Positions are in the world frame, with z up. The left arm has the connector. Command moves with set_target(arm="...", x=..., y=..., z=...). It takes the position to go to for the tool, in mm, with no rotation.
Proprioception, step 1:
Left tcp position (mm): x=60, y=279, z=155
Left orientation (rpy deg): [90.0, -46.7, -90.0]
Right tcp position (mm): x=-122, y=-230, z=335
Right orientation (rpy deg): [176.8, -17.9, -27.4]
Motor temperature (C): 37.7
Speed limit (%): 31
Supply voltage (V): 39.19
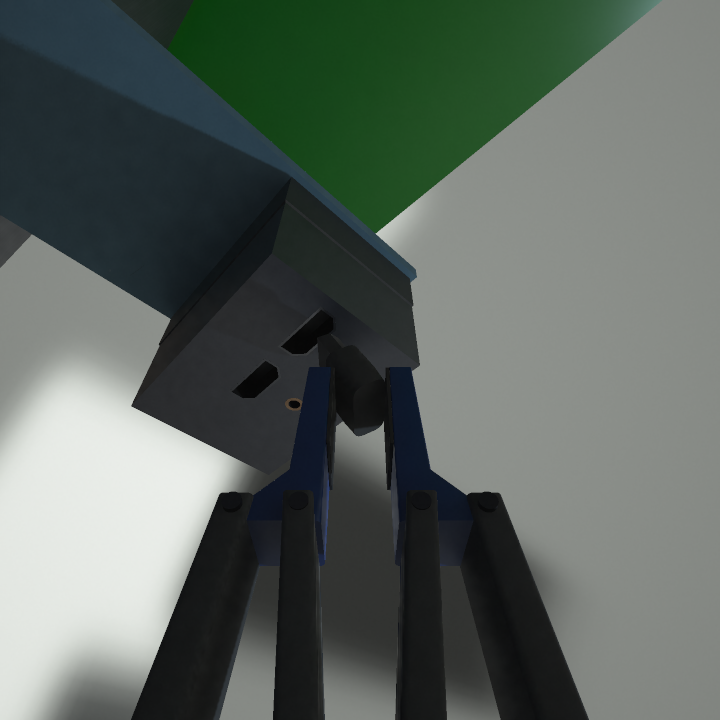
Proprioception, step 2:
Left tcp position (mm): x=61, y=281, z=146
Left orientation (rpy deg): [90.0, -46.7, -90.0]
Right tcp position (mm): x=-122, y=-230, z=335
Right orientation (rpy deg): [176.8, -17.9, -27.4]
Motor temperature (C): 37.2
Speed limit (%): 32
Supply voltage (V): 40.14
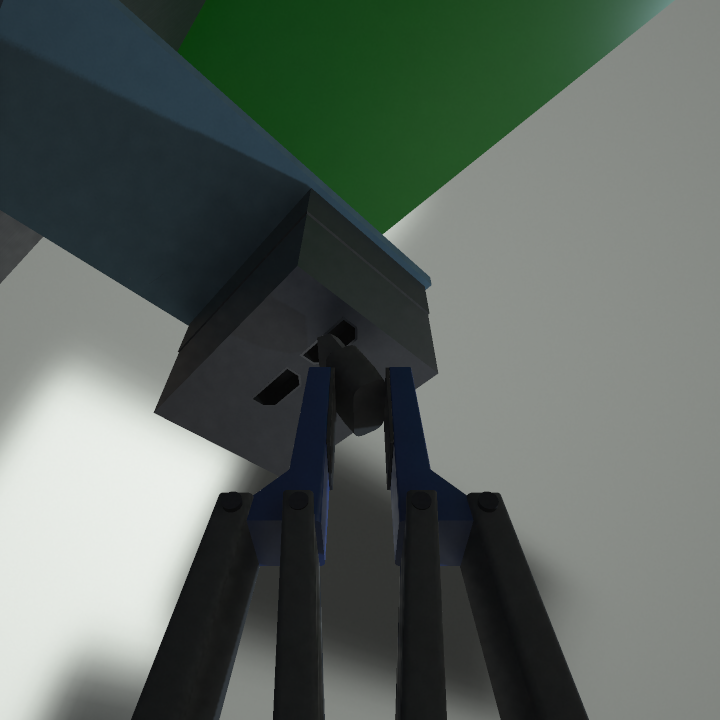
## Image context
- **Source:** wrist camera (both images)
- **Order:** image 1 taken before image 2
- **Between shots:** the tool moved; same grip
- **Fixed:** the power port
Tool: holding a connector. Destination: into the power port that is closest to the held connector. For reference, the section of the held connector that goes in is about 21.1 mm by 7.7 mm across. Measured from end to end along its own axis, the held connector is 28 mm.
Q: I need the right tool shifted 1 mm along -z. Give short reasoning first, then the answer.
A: Now at x=-122, y=-230, z=335
Move by x=0, y=0, z=-1
x: -122 + 0 = -122
y: -230 + 0 = -230
z: 335 - 1 = 334
Answer: set_target(arm="right", x=-122, y=-230, z=334)
